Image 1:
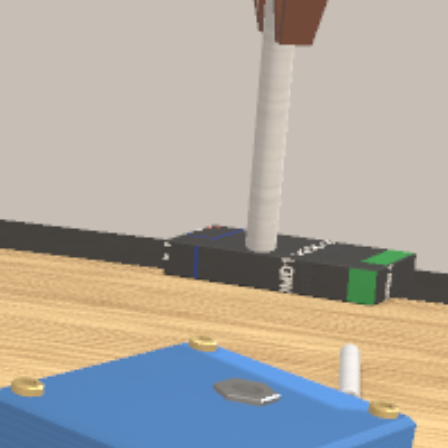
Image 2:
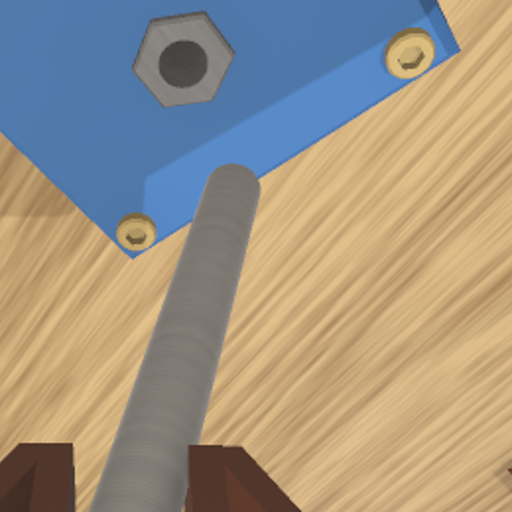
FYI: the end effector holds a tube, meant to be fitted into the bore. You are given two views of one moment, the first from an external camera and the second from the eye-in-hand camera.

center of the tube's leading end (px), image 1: (260, 245)
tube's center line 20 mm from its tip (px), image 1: (268, 157)
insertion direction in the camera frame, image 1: [-0.16, 0.93, 0.32]
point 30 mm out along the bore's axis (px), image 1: (271, 251)
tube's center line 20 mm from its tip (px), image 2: (204, 282)
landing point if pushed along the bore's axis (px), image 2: (218, 58)

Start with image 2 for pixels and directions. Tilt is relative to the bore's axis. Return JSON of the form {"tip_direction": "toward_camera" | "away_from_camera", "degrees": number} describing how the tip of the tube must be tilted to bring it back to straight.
{"tip_direction": "toward_camera", "degrees": 10}
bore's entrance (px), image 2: (183, 64)
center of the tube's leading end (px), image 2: (232, 190)
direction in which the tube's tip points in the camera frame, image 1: [-0.07, 0.83, 0.55]
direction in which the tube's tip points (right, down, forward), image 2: [0.22, -0.66, 0.72]

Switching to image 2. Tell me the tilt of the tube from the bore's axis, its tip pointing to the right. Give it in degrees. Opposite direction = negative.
11
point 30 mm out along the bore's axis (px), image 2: (190, 197)
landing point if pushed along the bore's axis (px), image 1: (237, 380)
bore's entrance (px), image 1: (247, 388)
